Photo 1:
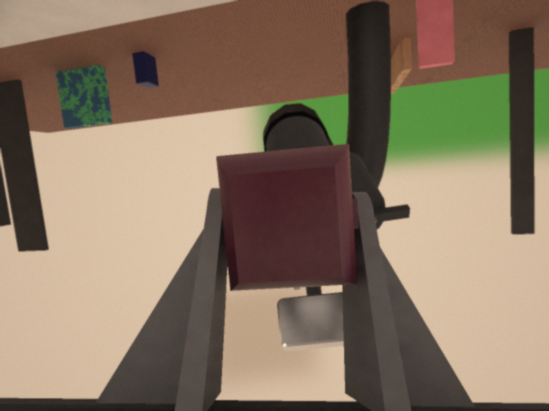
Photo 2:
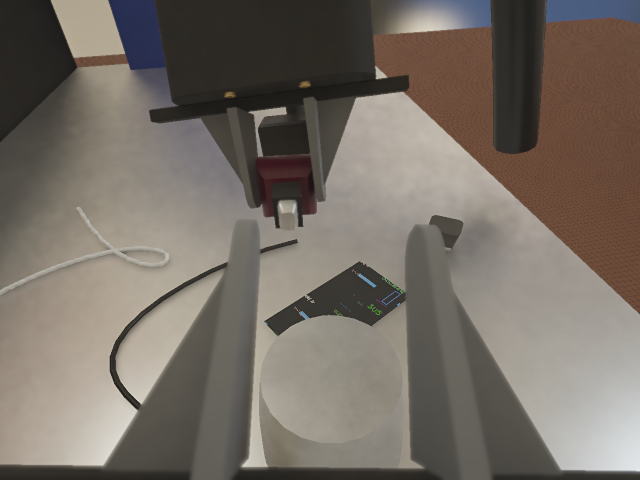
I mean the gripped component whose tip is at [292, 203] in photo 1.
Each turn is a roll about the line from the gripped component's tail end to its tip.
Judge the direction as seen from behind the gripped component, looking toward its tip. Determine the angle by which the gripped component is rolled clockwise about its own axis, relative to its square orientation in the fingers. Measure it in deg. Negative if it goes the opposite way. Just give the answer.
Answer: -7
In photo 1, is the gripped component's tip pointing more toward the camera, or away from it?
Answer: Away
